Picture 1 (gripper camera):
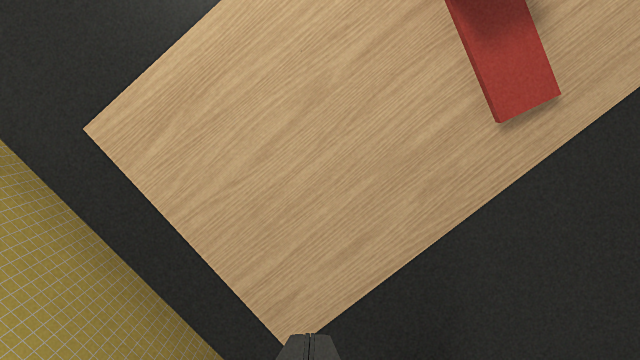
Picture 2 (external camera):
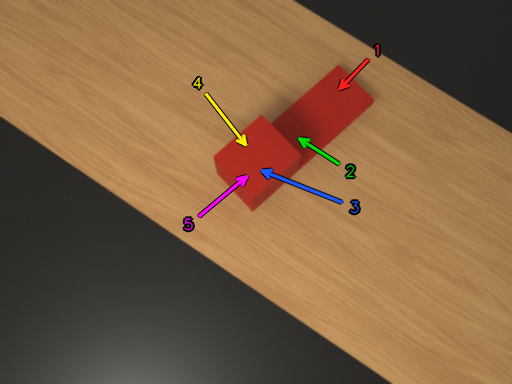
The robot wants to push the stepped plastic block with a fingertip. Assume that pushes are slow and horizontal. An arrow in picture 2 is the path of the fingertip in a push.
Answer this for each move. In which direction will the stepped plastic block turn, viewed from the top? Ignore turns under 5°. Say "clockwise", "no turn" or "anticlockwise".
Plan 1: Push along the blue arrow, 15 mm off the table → clockwise
